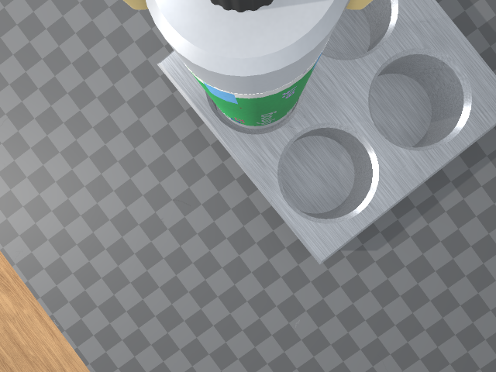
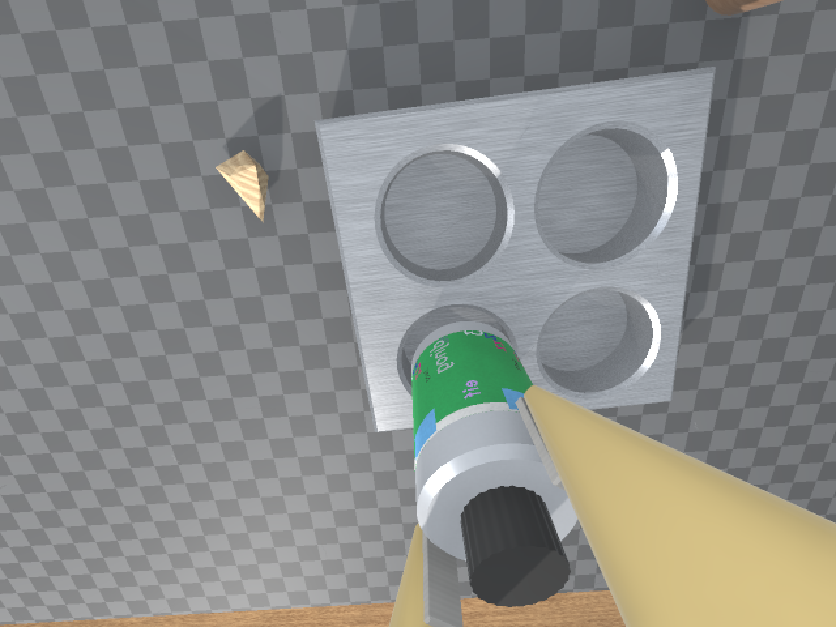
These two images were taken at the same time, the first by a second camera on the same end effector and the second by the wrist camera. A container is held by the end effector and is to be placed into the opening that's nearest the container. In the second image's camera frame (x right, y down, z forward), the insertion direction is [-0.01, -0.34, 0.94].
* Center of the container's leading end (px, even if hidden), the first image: [256, 85]
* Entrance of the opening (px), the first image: [255, 83]
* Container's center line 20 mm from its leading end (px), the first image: [254, 63]
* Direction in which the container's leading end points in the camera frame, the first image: [0.07, -0.09, 0.99]
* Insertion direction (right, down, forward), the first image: [0.02, -0.02, 1.00]
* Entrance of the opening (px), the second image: [457, 361]
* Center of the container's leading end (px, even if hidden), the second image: [462, 364]
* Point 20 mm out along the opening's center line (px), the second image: [464, 392]
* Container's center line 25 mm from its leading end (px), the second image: [475, 412]
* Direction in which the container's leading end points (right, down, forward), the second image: [-0.04, -0.42, 0.91]
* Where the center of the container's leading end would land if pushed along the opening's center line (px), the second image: [462, 362]
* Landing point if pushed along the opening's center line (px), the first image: [256, 87]

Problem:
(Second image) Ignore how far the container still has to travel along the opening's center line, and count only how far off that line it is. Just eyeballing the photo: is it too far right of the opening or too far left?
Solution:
It's too far right.

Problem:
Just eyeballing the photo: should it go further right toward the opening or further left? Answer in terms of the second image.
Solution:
It should go further left.

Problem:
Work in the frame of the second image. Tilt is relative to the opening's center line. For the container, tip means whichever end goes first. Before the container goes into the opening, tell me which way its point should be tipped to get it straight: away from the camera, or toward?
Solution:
Away

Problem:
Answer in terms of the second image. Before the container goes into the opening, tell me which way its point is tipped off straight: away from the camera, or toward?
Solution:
Toward

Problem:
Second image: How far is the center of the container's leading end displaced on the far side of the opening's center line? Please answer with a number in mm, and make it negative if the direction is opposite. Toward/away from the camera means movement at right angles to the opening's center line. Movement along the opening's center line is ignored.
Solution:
0.8

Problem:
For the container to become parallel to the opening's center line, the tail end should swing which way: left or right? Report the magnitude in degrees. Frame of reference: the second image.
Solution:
0°

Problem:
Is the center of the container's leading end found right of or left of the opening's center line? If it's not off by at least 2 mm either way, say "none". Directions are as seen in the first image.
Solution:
none

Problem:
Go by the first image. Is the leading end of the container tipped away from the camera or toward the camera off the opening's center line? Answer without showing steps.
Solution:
Away

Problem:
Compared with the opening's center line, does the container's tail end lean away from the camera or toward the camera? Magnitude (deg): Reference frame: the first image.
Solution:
Toward, 4°
